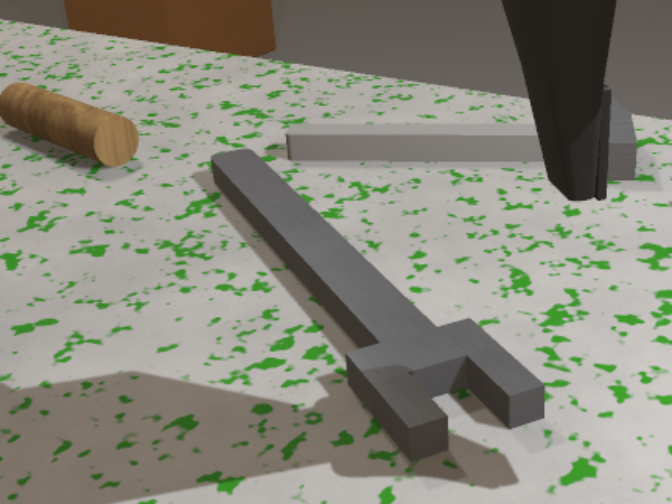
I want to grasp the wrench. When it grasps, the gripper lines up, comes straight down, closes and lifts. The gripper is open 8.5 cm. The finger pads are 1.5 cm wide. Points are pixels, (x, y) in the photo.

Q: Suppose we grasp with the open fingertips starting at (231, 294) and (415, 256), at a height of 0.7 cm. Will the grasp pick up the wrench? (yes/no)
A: yes
